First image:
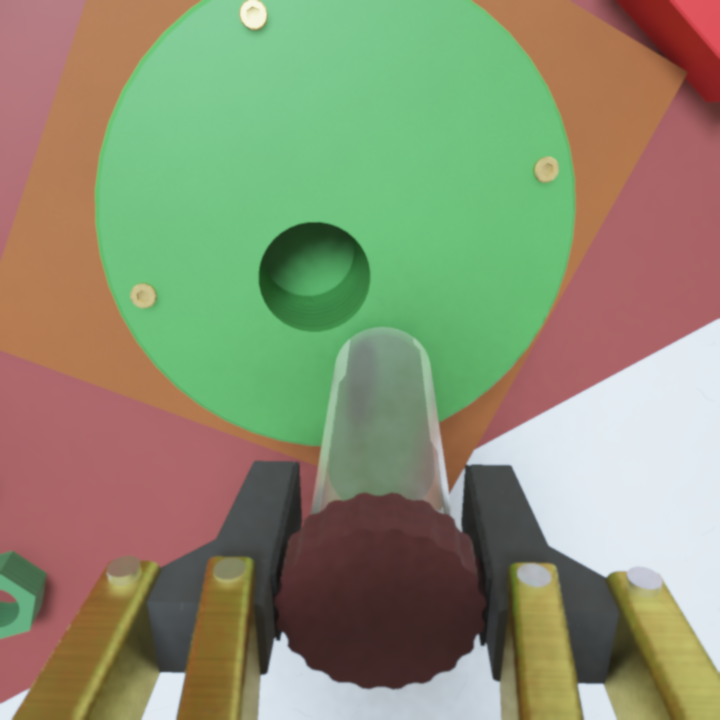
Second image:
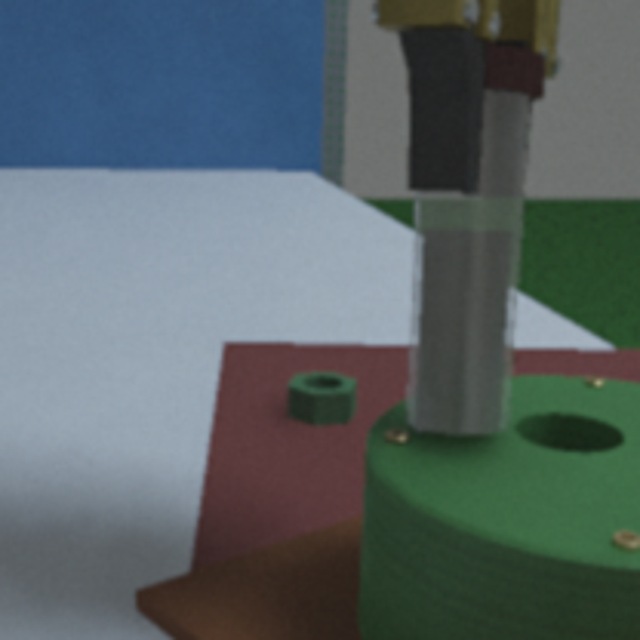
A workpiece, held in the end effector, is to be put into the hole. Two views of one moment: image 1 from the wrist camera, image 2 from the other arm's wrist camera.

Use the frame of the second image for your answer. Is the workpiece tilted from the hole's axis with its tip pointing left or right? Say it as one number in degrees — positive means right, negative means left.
2
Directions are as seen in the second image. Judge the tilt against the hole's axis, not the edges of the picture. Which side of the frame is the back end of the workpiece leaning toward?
Left
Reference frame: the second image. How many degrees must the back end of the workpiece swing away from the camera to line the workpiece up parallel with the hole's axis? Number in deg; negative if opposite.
-10
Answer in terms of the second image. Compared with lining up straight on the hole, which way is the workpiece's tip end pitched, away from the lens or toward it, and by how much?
Toward the lens, 10°
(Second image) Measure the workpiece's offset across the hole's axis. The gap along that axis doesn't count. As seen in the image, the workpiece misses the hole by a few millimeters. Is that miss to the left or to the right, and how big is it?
To the left, 28.2 mm
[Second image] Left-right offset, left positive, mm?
28.2 mm
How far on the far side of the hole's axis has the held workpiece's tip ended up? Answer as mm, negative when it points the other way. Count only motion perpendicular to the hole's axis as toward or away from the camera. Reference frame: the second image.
-10.5
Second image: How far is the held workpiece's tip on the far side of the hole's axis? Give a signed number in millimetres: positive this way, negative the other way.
-10.5
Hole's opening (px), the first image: (314, 278)
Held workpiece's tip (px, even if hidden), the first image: (382, 370)
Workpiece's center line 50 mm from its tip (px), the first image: (381, 476)
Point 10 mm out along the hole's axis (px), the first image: (317, 287)
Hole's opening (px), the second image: (569, 432)
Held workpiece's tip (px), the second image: (457, 428)
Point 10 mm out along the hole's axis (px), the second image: (574, 395)
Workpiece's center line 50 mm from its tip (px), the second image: (468, 220)
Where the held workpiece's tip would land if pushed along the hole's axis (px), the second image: (456, 435)
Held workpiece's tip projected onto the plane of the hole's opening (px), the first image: (381, 367)
